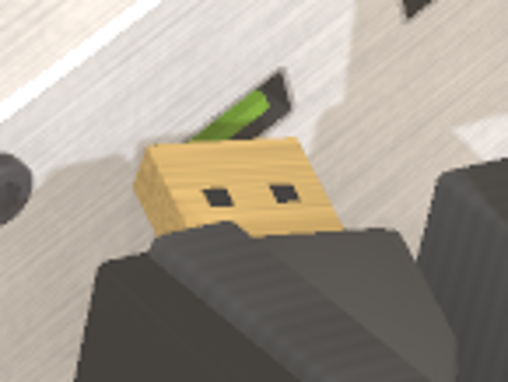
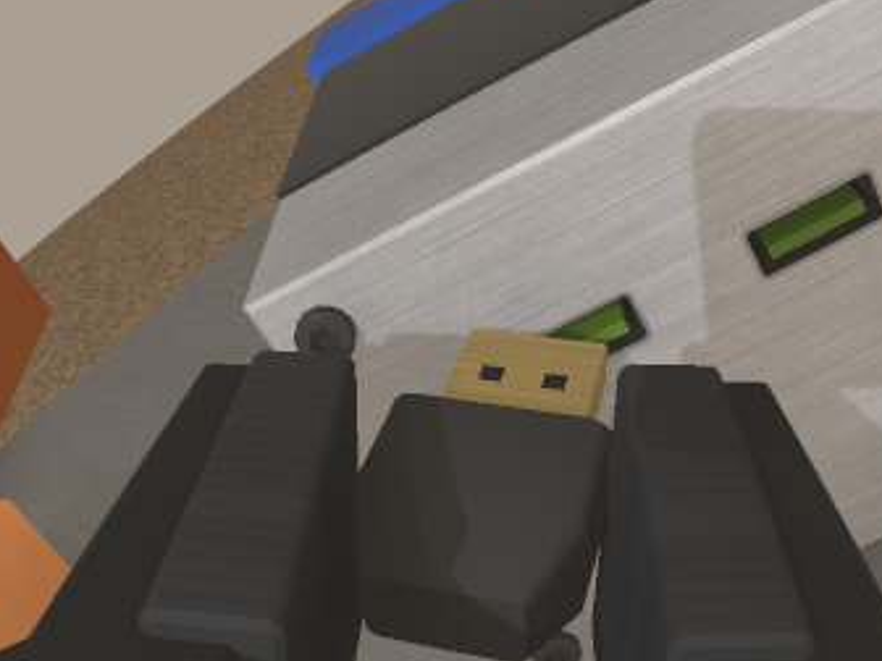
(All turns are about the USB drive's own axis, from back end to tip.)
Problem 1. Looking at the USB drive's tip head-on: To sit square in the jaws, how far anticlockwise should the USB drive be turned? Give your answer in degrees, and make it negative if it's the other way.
5
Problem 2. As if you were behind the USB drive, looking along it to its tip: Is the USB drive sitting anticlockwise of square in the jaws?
yes
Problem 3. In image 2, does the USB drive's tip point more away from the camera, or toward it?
away
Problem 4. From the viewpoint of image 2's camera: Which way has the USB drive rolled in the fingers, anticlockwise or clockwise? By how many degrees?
anticlockwise, 5°
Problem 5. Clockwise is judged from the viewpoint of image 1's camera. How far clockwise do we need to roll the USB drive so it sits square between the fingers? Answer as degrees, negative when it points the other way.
5
